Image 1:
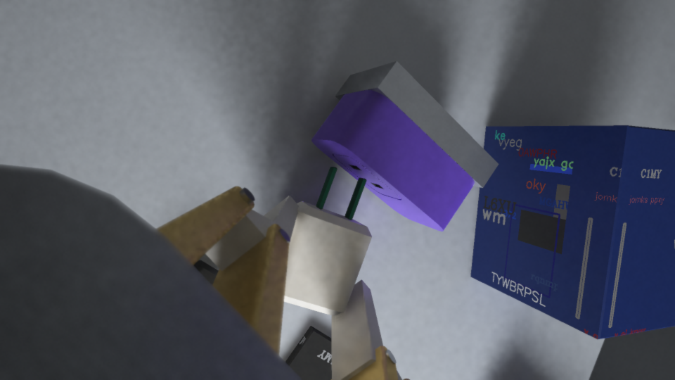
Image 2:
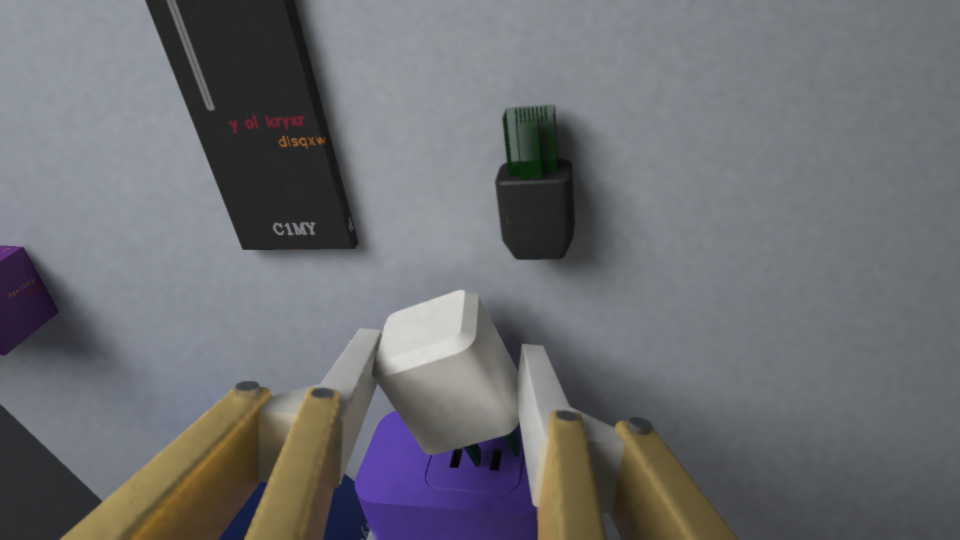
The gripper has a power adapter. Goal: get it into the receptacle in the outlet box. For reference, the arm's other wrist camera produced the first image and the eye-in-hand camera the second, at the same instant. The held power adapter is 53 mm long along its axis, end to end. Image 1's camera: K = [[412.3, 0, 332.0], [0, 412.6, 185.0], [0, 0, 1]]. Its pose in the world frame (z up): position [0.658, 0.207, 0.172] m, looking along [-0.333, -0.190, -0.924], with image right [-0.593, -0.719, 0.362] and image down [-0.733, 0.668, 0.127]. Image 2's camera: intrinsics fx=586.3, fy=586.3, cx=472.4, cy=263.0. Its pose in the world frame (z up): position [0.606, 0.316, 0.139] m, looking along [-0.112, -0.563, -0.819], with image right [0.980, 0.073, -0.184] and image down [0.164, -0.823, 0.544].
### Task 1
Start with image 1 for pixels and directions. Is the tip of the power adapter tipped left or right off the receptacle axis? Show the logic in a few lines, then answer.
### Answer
Tip at (348, 172)
50 mm back along its center line: (304, 291)
If it were straight, that would be at (273, 278)
The difference has a component of 33.3 px right
At about 2.59 px/mm, that's 33.3 / 2.59 = 12.9 mm
Its tail end leans asin(12.9 / 50) = 15° that way, so its tip points left
So: Left
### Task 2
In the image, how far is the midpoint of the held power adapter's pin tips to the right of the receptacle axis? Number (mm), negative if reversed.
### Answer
-6.6
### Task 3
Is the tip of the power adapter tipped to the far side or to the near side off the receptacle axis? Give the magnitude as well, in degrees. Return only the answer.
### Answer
Near side, 6 degrees
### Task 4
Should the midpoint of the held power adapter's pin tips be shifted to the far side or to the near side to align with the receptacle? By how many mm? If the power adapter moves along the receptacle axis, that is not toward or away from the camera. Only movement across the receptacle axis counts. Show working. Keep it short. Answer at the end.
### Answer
Image 1: tip at (348, 172), receptacle at (366, 176)
Image 2: tip at (498, 454), receptacle at (476, 458)
Let g be the gap along the axis, d the offset away from image 1's camera, and s the offset to the right in image 1
s ≈ -6.6 mm
In image 1 it looks 2.7 mm out along the axis: 0.98 g + 0.18 d = 2.7
In image 2 it looks -0.1 mm out along the axis: 0.64 g + 0.76 d - 0.05 s = -0.1
Solving: g = 3.4 mm, d = -3.4 mm
So: Far side, 3.4 mm
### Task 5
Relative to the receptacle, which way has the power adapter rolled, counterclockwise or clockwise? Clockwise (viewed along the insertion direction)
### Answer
Counterclockwise
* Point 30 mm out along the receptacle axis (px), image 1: (323, 237)
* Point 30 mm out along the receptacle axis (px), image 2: (461, 388)
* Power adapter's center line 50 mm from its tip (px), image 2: (426, 331)
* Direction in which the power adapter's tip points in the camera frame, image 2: [0.40, 0.80, 0.45]
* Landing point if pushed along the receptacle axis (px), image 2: (499, 461)
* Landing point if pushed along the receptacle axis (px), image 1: (353, 165)
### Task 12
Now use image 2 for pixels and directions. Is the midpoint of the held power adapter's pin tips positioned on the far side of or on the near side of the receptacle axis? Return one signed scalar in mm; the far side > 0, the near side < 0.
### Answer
-2.8
